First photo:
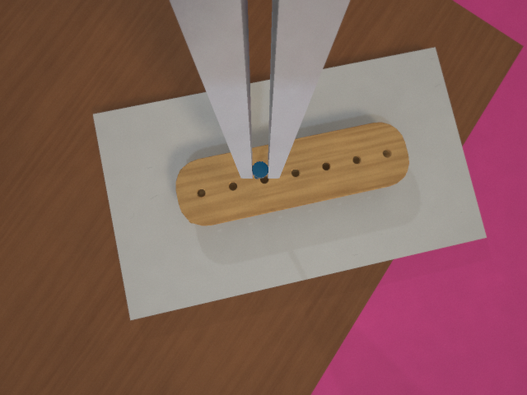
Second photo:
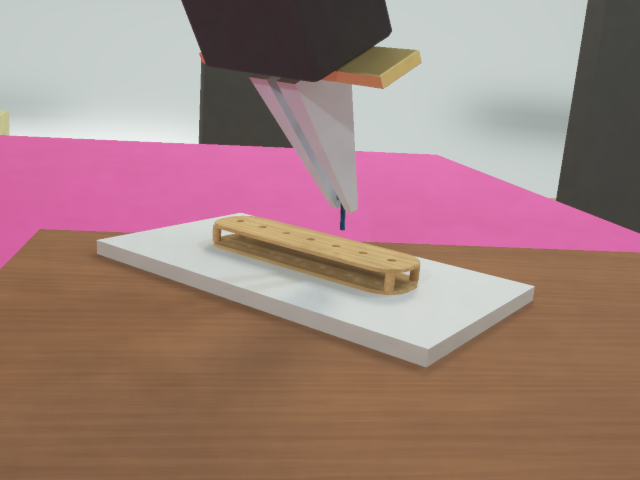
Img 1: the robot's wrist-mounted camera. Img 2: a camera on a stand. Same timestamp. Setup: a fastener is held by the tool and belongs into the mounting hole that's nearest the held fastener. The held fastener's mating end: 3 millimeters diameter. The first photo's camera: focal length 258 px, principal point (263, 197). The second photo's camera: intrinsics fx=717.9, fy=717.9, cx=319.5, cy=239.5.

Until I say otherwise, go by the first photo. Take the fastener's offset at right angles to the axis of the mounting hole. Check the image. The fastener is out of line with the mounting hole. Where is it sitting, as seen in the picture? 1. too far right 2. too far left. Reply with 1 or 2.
2
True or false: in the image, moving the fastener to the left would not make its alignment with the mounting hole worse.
False
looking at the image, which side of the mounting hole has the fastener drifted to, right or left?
left
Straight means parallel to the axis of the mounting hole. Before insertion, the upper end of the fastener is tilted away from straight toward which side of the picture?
Right
